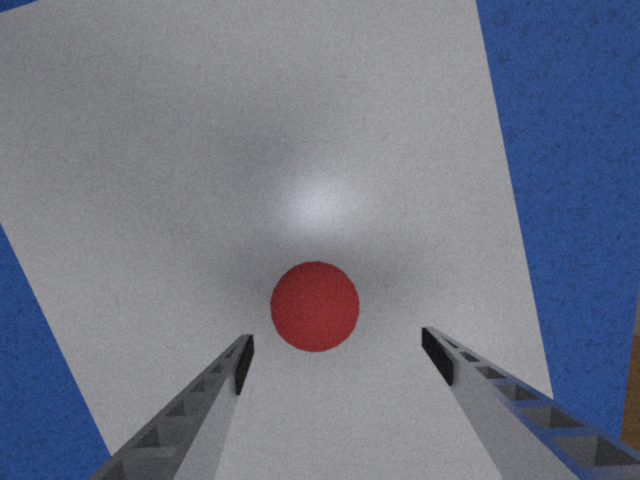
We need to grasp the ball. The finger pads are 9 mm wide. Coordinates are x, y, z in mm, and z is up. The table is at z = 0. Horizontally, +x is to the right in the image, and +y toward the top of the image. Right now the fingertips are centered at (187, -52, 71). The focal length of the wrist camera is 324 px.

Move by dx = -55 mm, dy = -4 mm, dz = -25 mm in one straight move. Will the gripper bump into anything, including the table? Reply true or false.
true

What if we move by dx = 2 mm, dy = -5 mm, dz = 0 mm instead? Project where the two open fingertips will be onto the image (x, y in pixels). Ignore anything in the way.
(258, 353) and (425, 346)

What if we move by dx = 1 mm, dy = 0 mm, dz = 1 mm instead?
(256, 344) and (424, 337)

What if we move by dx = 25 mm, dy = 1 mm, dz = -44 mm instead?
(308, 306) and (437, 300)

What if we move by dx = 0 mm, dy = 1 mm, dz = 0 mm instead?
(254, 341) and (421, 334)

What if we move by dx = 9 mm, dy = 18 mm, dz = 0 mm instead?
(272, 307) and (441, 300)

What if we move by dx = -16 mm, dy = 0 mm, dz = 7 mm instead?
(215, 351) and (391, 343)

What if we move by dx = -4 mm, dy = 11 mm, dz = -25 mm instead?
(254, 302) and (400, 297)
